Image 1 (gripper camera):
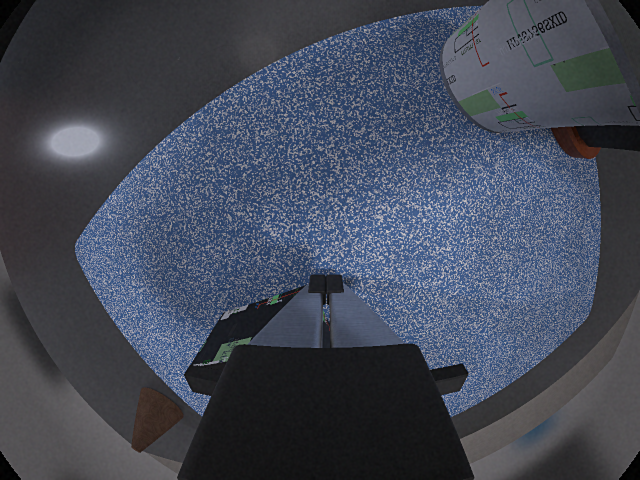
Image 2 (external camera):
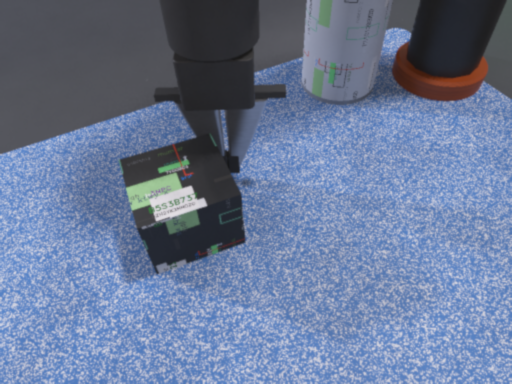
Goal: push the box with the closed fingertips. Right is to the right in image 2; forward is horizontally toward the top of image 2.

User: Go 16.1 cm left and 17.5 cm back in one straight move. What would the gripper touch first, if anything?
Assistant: The box
